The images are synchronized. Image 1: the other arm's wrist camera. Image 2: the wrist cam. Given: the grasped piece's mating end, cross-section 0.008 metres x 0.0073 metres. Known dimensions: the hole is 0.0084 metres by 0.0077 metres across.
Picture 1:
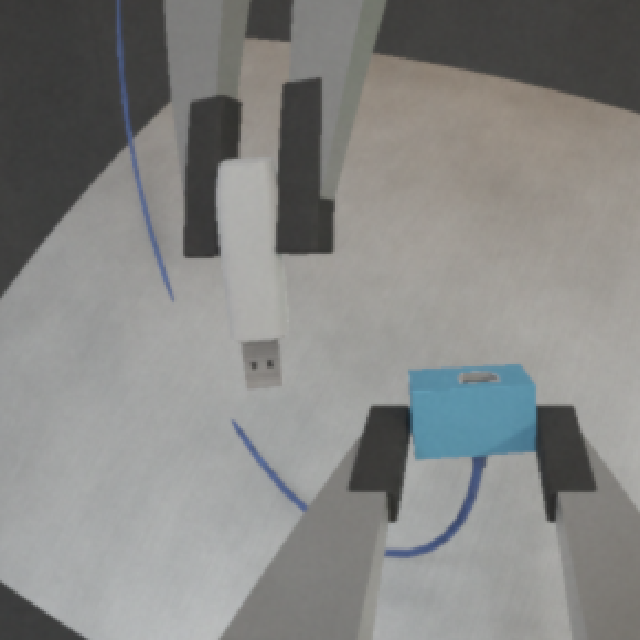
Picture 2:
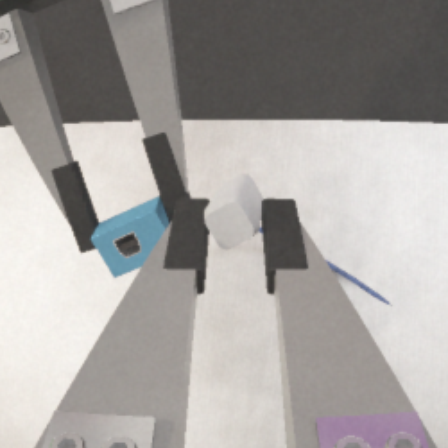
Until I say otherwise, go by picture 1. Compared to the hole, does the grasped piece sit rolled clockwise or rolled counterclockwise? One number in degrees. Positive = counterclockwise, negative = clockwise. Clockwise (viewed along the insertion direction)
+6.5
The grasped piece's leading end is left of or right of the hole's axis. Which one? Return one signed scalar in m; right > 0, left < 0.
-0.0478
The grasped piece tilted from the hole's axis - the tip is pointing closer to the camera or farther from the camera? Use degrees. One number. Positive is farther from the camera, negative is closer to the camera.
+10.0
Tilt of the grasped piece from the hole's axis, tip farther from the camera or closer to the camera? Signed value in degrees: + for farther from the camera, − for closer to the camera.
+10.0
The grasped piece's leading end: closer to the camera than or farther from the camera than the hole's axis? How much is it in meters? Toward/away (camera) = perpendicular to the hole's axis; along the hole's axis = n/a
0.0011 m closer
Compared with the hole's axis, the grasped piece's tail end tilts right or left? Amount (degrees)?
1.4 degrees right
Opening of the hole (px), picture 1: [477, 377]
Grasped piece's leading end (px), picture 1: [265, 381]
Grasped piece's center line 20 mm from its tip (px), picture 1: [256, 295]
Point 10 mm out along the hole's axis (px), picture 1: [477, 334]
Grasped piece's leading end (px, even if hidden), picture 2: [243, 189]
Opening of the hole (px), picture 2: [128, 245]
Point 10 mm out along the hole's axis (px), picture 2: [123, 257]
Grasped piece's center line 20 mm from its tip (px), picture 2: [239, 202]
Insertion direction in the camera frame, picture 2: [-0.02, -0.38, 0.93]
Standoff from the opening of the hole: 0.0029 m
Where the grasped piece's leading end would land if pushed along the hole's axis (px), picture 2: [243, 186]
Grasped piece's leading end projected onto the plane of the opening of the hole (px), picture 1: [267, 393]
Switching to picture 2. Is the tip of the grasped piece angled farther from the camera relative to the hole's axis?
Yes
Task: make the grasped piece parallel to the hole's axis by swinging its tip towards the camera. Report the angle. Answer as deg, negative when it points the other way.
+6.8
